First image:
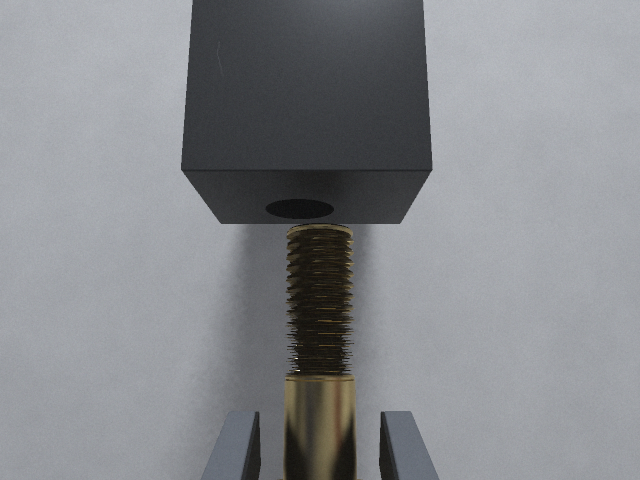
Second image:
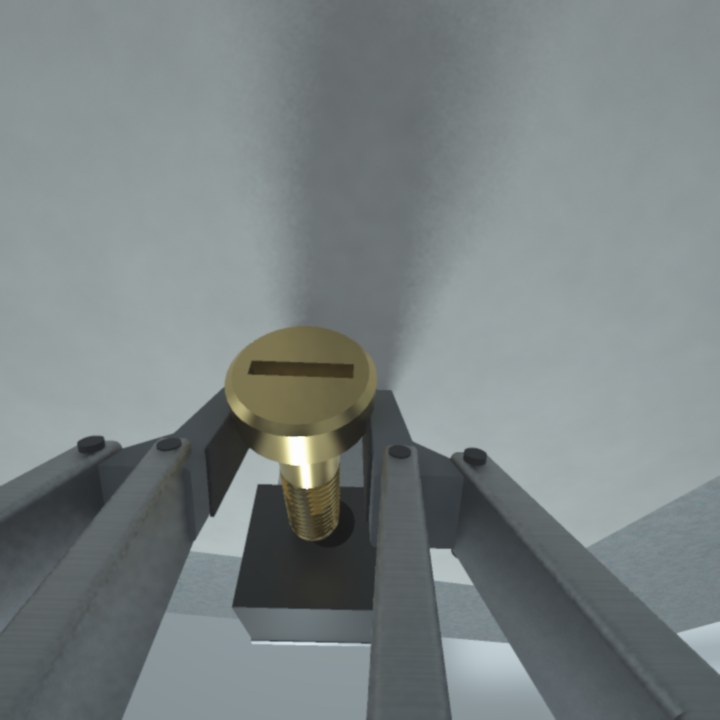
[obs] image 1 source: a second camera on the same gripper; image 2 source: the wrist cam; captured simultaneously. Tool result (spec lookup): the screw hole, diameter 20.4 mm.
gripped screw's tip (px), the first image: (320, 231)
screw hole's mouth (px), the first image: (299, 209)
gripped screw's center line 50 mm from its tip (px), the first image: (320, 411)
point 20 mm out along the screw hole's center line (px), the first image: (299, 276)
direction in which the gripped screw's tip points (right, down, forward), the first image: [0.00, -0.97, 0.23]
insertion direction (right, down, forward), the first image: [0.00, -0.97, 0.23]
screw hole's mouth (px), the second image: (329, 521)
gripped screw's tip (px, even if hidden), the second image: (314, 516)
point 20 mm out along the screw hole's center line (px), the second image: (329, 498)
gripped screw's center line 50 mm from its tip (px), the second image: (308, 444)
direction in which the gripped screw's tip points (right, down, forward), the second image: [-0.04, 0.72, 0.70]
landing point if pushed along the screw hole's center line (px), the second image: (315, 524)
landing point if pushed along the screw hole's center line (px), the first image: (320, 208)
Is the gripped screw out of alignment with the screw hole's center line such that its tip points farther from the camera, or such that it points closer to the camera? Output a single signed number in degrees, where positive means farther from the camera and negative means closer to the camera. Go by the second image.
0
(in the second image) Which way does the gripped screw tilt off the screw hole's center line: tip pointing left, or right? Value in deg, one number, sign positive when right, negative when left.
0
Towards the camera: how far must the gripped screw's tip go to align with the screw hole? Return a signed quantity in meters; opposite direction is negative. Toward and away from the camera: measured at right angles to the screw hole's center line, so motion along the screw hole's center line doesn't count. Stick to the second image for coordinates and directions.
-0.0003
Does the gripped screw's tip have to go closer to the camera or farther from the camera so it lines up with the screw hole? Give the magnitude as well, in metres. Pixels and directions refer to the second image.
farther, 0.0003 m
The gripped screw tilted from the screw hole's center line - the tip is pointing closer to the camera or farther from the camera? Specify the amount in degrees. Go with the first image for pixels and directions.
0°
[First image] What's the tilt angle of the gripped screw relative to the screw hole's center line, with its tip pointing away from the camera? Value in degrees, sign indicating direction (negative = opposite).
0
